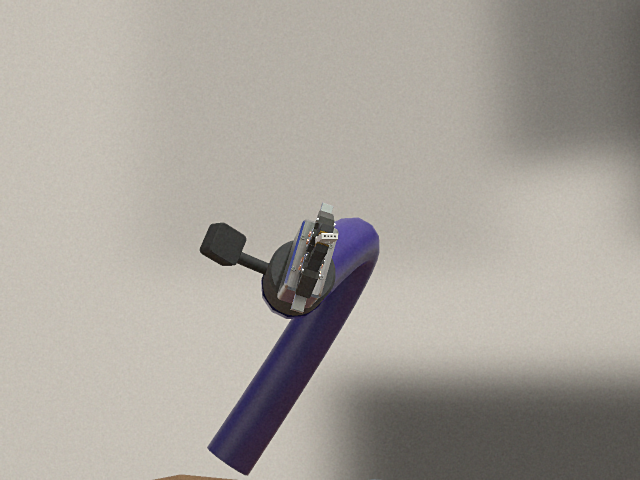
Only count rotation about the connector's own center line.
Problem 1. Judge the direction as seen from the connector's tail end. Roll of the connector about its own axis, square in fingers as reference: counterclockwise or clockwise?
clockwise
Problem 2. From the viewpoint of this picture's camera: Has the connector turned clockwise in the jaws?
no
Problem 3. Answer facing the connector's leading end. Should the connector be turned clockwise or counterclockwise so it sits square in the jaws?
clockwise
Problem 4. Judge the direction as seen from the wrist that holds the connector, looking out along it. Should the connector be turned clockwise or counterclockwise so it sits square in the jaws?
counterclockwise
